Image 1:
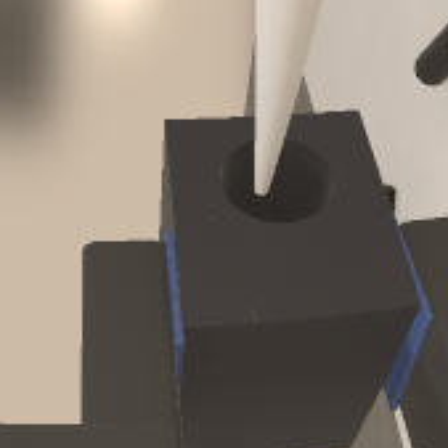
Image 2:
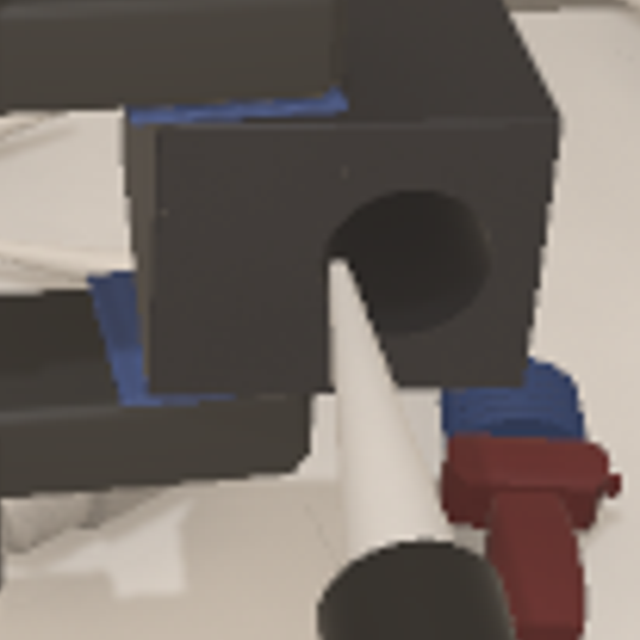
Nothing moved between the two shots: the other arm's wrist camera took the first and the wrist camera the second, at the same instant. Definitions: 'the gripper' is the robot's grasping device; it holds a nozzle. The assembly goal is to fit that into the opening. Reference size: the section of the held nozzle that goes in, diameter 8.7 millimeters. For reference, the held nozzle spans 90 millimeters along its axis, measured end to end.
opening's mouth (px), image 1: [277, 178]
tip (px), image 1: [261, 189]
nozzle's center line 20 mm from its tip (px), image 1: [278, 74]
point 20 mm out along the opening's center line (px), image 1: [295, 70]
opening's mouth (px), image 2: [406, 264]
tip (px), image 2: [338, 270]
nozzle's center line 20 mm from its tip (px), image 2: [368, 409]
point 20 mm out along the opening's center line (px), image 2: [449, 396]
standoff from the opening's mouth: 7 mm
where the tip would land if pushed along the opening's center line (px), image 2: [326, 228]
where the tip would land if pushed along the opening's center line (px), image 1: [255, 223]

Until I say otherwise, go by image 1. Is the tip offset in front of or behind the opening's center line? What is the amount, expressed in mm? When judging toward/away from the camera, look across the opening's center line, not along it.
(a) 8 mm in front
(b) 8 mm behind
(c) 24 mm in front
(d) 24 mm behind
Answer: a

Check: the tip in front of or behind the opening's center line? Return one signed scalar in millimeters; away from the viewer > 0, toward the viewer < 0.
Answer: -8

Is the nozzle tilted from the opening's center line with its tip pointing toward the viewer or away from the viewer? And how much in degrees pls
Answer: 2° away
